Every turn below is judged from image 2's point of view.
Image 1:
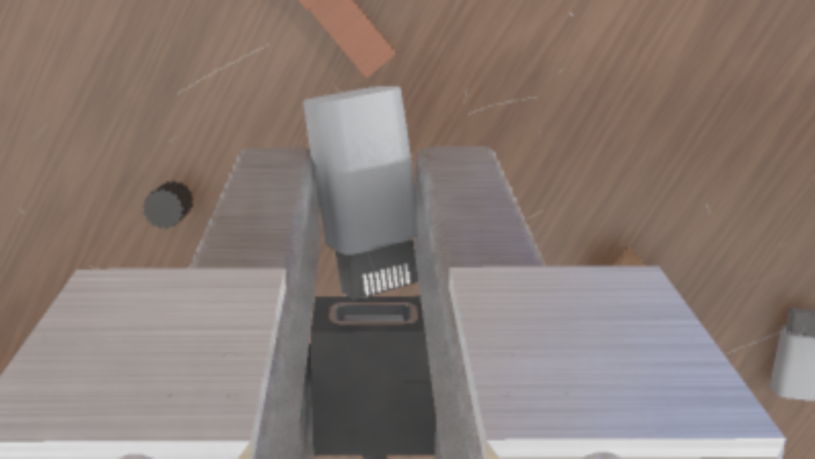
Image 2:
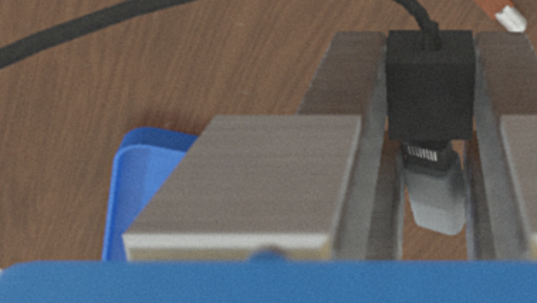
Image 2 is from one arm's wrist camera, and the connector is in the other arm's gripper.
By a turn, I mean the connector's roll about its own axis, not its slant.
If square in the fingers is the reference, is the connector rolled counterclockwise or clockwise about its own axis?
Clockwise
